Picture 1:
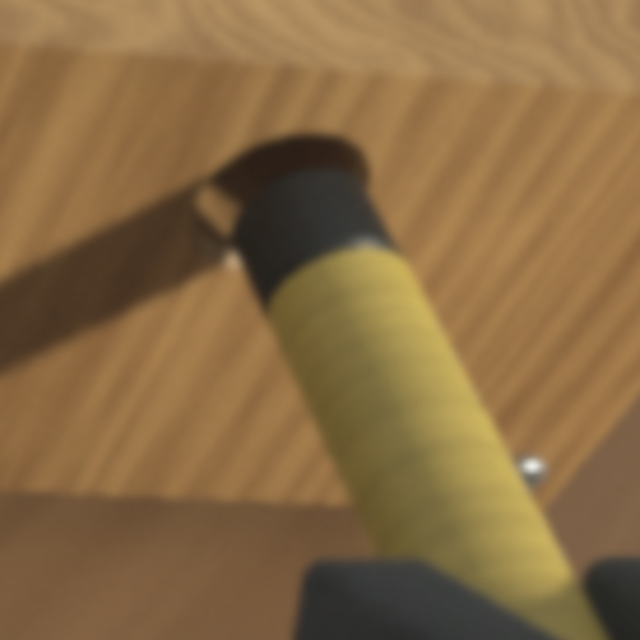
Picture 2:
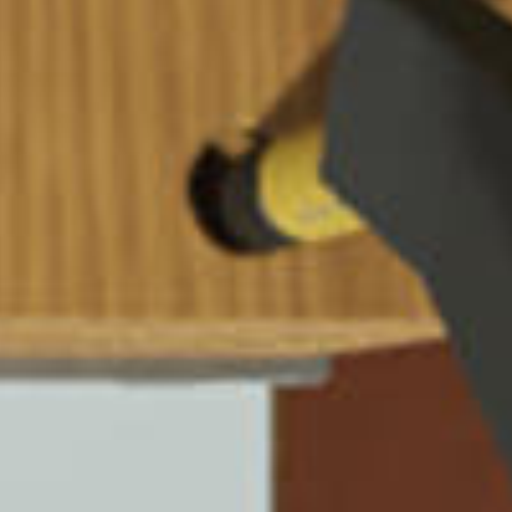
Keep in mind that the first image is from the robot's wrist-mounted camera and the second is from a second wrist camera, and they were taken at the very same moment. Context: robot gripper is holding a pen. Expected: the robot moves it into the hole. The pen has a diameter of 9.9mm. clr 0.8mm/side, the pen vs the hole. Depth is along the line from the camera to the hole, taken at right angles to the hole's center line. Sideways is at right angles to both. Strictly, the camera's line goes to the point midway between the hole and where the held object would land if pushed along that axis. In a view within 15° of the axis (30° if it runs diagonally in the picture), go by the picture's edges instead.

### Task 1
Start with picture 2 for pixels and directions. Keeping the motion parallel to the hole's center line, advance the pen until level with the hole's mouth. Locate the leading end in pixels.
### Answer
(252, 202)
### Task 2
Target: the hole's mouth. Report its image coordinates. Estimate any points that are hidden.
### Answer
(249, 187)
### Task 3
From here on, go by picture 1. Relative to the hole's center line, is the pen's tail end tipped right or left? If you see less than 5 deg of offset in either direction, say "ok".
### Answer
ok
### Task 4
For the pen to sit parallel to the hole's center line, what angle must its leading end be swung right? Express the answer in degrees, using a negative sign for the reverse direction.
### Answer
-1
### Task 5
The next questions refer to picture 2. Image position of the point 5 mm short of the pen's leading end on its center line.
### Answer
(288, 190)
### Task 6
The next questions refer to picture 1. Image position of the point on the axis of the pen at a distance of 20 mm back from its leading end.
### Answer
(394, 410)
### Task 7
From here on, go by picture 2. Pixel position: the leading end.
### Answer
(264, 198)
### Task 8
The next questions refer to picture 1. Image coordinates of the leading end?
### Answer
(294, 210)
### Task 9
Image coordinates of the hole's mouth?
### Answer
(277, 201)
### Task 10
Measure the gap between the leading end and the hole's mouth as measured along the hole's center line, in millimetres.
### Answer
3
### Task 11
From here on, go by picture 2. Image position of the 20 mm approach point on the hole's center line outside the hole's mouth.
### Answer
(347, 154)
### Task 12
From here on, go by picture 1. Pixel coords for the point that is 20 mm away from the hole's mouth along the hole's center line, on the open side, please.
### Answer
(377, 395)
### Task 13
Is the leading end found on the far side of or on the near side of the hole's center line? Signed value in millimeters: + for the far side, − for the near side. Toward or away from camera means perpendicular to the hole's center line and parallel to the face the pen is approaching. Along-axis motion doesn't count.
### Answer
-1
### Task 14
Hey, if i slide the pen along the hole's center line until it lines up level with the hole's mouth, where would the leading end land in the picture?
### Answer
(282, 187)
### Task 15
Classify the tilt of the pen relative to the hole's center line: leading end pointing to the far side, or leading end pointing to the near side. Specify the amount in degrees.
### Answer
0 deg
